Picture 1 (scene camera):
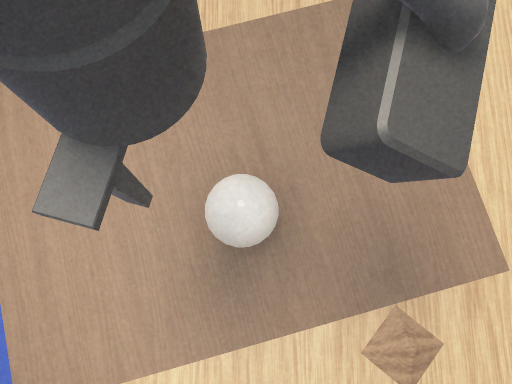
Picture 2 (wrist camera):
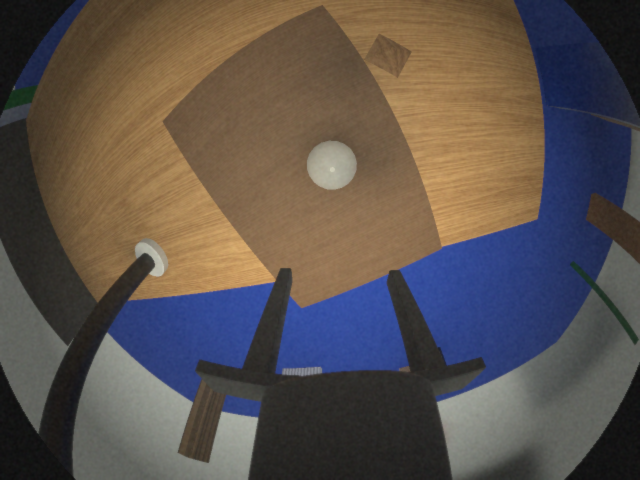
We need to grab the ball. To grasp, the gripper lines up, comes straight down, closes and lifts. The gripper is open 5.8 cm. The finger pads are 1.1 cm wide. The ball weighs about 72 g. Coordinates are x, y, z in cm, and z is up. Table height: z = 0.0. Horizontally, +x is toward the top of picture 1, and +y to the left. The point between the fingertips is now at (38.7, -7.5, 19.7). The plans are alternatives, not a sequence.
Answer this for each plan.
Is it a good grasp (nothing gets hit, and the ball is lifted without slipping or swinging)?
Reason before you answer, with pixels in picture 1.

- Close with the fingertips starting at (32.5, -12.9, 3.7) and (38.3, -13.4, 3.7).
Open fingertips: (263, 278) and (269, 207)
Their height above the table: 3.7 cm
Way in: a finger hits the ball at (264, 201).
Answer: No

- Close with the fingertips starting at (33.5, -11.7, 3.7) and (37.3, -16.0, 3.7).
Open fingertips: (248, 265) and (301, 218)
Their height above the table: 3.7 cm
Way in: clear.
Between the pads: nothing. They close 0.3 cm to the side of it.
Answer: No
